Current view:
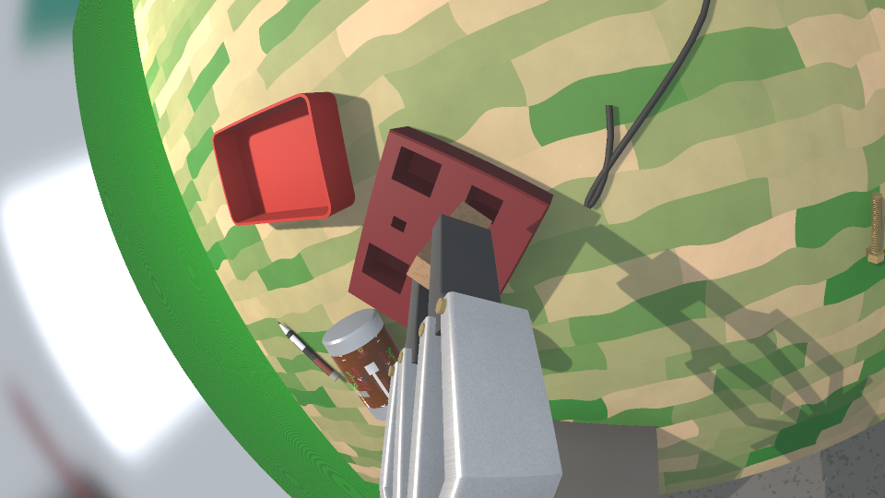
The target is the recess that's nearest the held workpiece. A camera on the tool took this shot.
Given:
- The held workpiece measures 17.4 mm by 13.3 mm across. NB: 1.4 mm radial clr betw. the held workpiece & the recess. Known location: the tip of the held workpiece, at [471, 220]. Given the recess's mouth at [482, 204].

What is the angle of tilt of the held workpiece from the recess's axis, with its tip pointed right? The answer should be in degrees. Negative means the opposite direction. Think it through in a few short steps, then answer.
Tip at [471, 220]
30 mm back along its center line: [446, 254]
If it were straight, that would be at [450, 242]
The difference has a component of 4.6 px left
At about 2.22 px/mm, that's 4.6 / 2.22 = 2.1 mm
Its rear end leans asin(2.1 / 30) = 4° that way, so its tip points right
Answer: 4

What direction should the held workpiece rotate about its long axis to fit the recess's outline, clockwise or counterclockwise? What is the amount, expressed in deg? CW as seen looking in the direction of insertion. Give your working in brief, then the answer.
Across its tip, its midline runs from [457, 210] to [486, 230]
Matched to the recess, that would run from [456, 212] to [487, 228]
So it's rolled about 10° clockwise
Answer: Counterclockwise, 10°

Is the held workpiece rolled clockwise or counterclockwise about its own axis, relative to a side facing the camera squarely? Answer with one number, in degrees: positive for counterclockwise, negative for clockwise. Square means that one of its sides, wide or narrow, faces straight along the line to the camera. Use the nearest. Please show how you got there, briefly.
Across its tip, its midline runs from [457, 210] to [486, 230]
Square to the camera, that would run from [457, 209] to [485, 230]
So it's rolled about 2° counterclockwise
Answer: 2

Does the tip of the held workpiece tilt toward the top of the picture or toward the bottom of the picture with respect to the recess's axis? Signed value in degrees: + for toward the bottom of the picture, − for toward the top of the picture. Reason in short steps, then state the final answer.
Tip at [471, 220]
30 mm back along its center line: [446, 254]
If it were straight, that would be at [450, 242]
The difference has a component of 13.8 px toward the bottom of the picture
At about 2.15 px/mm, that's 13.8 / 2.15 = 6.4 mm
Its rear end leans asin(6.4 / 30) = 12° that way, so its tip points toward the top of the picture
Answer: -12

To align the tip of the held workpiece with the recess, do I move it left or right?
Left

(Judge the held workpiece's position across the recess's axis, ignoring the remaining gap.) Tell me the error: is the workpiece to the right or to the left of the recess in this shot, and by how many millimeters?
To the right, 2.4 millimeters
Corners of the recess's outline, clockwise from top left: [471, 184], [503, 200], [492, 224], [462, 208]
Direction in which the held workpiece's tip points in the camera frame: [0.42, -0.57, 0.71]
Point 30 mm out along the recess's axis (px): [465, 221]
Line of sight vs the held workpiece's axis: 38°
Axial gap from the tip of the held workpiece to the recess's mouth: 28.1 mm
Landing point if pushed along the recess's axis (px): [486, 204]
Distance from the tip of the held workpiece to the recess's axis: 2.4 mm
